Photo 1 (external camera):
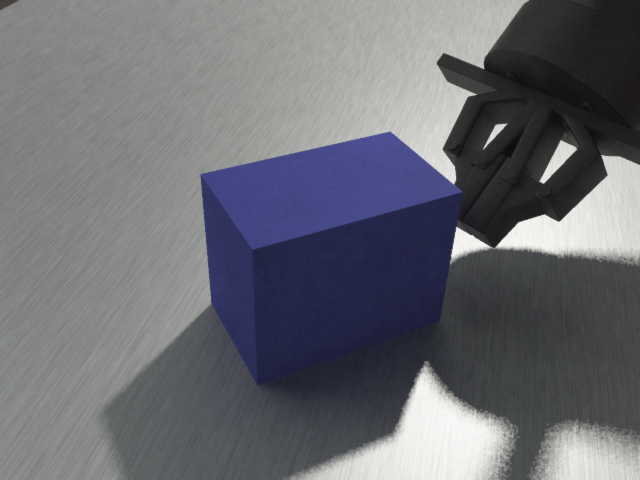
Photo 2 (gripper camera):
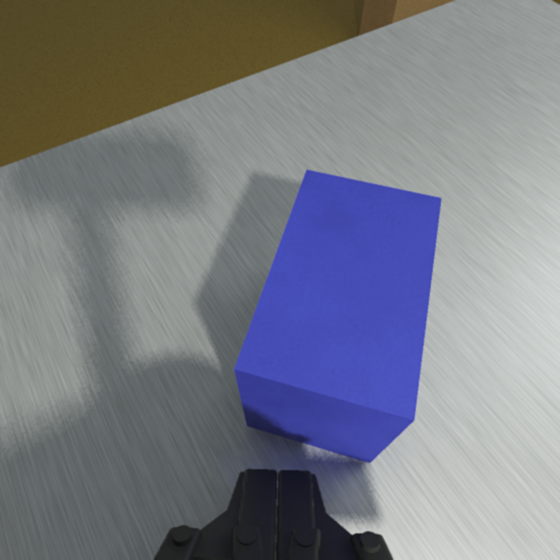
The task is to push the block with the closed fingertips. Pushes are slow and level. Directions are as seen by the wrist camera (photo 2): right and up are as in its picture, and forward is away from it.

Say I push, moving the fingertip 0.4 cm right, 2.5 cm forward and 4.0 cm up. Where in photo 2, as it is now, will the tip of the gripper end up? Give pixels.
(289, 343)

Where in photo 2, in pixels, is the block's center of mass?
(338, 318)

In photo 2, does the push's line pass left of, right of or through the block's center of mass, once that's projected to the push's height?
Left of it

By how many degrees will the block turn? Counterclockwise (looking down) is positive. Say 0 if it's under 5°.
-10

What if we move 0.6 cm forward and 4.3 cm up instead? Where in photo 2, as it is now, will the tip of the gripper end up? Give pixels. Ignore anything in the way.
(277, 343)
